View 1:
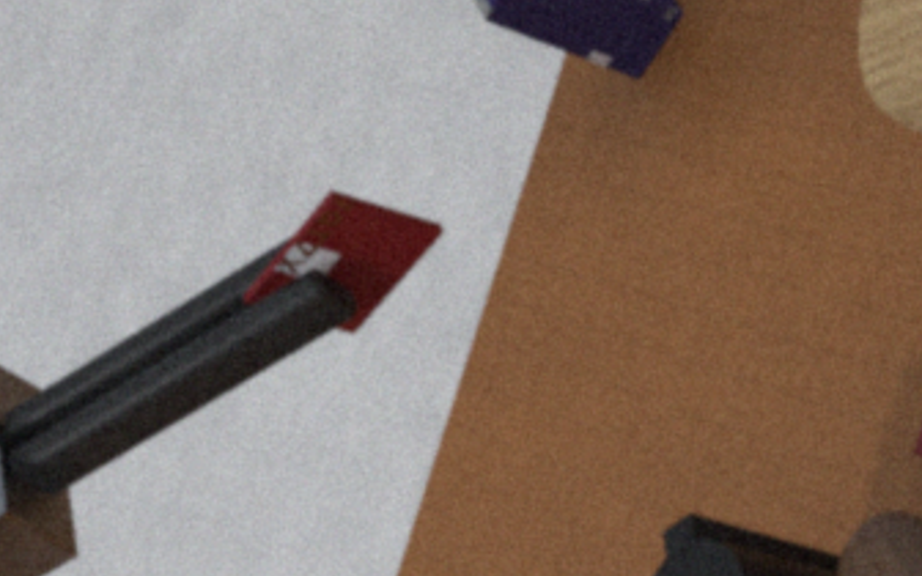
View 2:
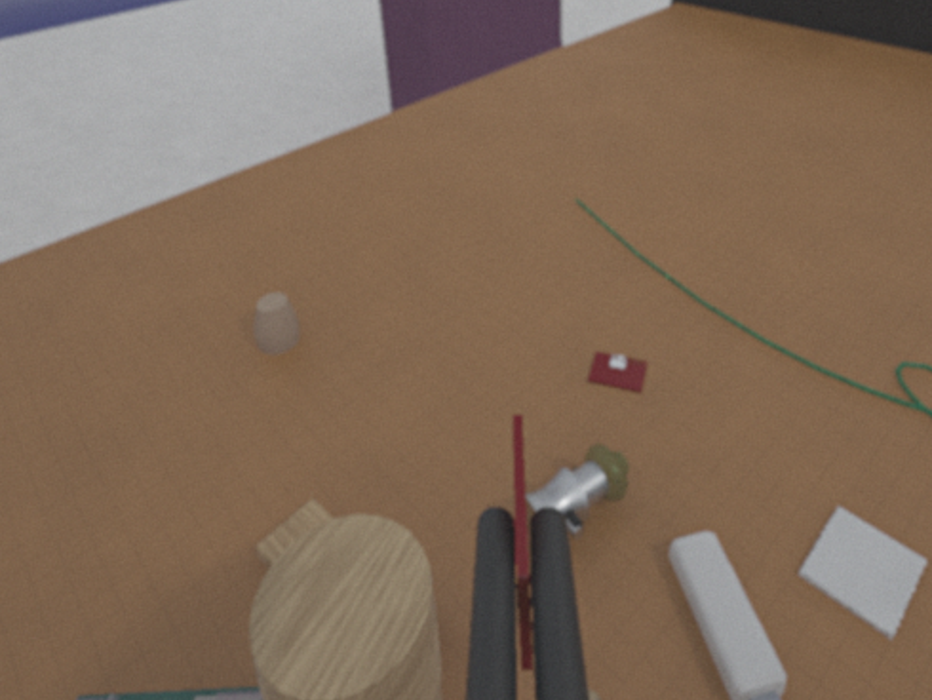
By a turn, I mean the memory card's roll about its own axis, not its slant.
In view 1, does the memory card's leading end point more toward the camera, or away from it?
toward
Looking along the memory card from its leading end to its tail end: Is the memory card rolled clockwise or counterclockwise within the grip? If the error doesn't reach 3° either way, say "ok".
ok
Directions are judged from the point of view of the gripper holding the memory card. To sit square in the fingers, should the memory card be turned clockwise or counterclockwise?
clockwise
